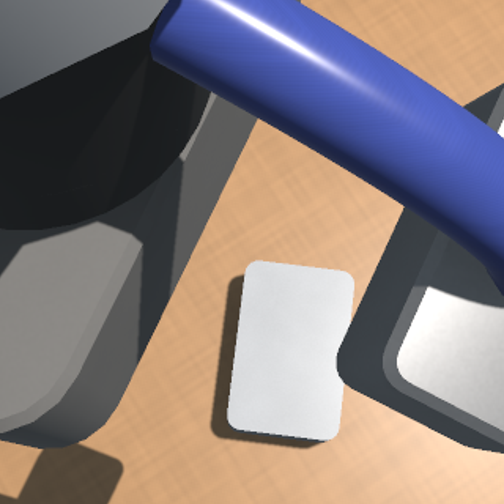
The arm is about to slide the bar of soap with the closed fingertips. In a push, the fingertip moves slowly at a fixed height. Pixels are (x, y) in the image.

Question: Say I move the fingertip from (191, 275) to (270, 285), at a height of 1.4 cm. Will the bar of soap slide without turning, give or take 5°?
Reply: No.
